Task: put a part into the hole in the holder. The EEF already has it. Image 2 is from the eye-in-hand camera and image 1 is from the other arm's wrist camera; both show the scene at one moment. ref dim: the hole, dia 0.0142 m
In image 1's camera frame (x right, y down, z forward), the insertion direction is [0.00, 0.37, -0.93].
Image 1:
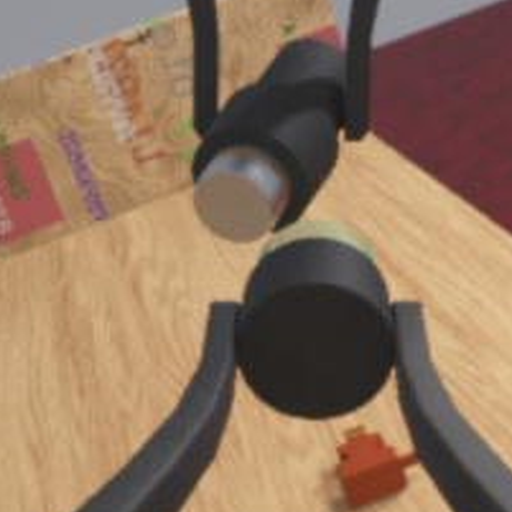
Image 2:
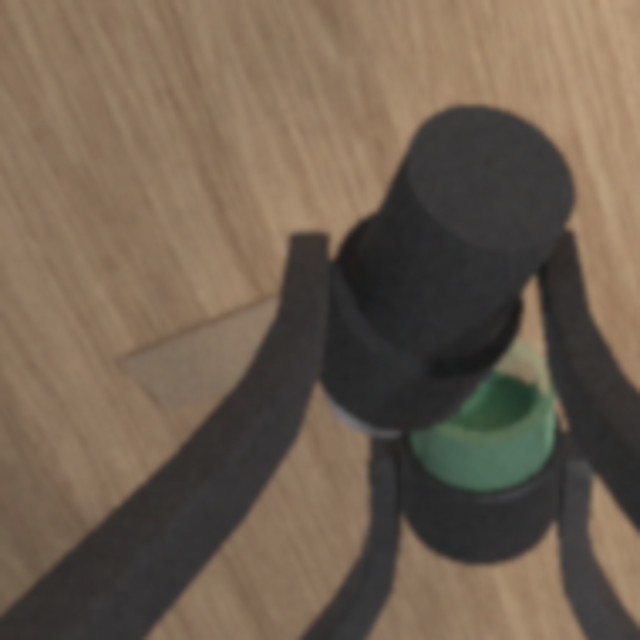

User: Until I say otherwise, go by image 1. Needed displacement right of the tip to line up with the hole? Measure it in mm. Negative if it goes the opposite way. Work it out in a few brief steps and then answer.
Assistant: Tip at [232, 208], hole at [315, 274]
Gap along the axis ≈ 8.5 mm
Pushed straight in, it lands at [228, 231]
Its miss has a component of 90.2 px left
Scale that way ≈ 6.58 px/mm
Offset = 90.2 / 6.58 = 13.7 mm
=> 13.7

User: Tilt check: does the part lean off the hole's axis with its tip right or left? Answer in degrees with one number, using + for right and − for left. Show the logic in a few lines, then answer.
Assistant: Tip at [232, 208]
30 mm back along its center line: [291, 118]
If it were straight, that would be at [243, 142]
The difference has a component of 46.5 px right
At about 5.58 px/mm, that's 46.5 / 5.58 = 8.3 mm
Its tail end leans asin(8.3 / 30) = 16° that way, so its tip points left
=> -16

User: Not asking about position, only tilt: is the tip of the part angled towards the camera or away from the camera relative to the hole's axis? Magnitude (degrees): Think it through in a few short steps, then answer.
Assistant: Tip at [232, 208]
30 mm back along its center line: [291, 118]
If it were straight, that would be at [243, 142]
The difference has a component of 31.5 px towards the camera
At about 5.22 px/mm, that's 31.5 / 5.22 = 6.0 mm
Its tail end leans asin(6.0 / 30) = 12° that way, so its tip points away from the camera
=> Away, 12 deg

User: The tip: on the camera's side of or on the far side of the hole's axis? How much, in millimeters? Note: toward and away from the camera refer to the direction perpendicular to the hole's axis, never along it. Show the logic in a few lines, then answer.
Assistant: Image 1: tip at [232, 208], hole at [315, 274]
Image 2: tip at [375, 385], hole at [483, 385]
Let g be the gap along the axis, d the offset away from image 1's camera, and s the offset to the right in image 1
s ≈ -13.7 mm
In image 1 it looks 10.3 mm out along the axis: 0.45 g - 0.89 d - 0.07 s = 10.3
In image 2 it looks -0.4 mm out along the axis: 0.64 g + 0.76 d + 0.09 s = -0.4
Solving: g = 8.6 mm, d = -6.1 mm
=> Camera's side, 6.1 mm
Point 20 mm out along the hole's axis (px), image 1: [315, 221]
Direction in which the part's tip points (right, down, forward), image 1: [-0.29, 0.51, -0.81]
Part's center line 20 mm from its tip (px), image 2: [422, 300]
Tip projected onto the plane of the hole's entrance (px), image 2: [377, 430]

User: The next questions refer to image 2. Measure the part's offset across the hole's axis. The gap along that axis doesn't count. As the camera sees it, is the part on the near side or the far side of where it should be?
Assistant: the near side

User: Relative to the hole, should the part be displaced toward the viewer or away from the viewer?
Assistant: Away from the viewer
